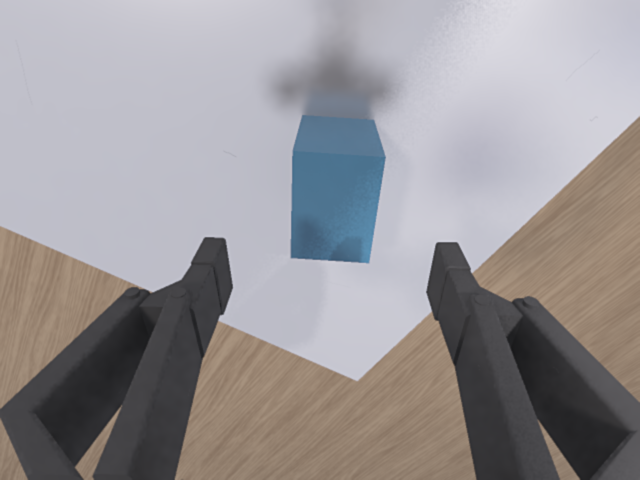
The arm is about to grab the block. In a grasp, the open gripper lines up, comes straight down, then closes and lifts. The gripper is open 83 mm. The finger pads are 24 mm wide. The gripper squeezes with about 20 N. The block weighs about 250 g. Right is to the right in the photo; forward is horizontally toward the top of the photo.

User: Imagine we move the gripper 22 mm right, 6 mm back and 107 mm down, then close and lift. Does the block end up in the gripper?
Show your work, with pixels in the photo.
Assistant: Open fingertips: (302, 176) and (429, 178)
Their height above the table: 44 mm
Way in: a finger hits the block at (291, 216).
Answer: No
